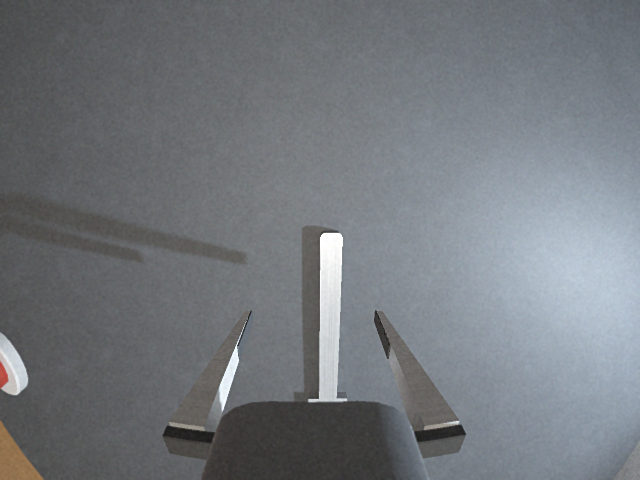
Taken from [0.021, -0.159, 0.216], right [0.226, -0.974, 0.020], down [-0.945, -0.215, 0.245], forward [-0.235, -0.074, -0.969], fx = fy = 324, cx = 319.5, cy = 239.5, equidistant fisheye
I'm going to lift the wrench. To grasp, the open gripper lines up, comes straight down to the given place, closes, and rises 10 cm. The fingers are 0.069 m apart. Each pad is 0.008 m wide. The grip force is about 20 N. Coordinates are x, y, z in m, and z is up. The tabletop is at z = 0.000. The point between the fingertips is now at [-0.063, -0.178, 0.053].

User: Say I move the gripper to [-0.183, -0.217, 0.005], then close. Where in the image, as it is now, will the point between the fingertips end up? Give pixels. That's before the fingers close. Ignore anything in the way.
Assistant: [327, 414]

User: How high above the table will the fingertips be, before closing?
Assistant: 0.005 m

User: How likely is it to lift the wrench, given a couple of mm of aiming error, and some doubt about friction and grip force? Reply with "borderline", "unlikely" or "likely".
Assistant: likely
